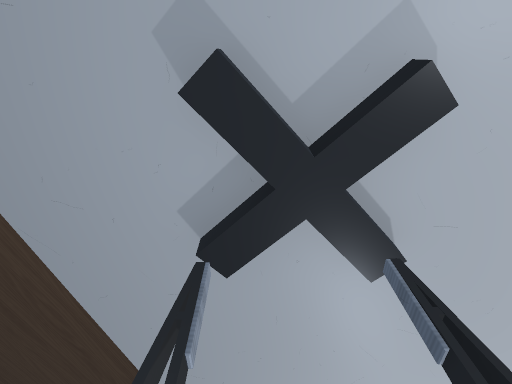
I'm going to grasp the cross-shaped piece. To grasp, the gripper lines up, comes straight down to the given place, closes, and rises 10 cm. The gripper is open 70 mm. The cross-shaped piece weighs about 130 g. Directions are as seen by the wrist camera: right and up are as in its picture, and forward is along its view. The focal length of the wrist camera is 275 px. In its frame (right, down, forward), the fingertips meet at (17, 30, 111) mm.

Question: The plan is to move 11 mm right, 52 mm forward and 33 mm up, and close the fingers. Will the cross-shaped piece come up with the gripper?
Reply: Yes

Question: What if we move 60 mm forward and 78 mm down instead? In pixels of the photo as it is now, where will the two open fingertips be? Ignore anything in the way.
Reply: (226, 366) and (338, 364)

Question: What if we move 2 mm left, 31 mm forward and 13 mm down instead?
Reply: (216, 277) and (351, 274)

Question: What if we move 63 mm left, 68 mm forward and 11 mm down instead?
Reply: (132, 256) and (239, 254)

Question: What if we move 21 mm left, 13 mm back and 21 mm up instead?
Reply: (144, 219) and (341, 216)
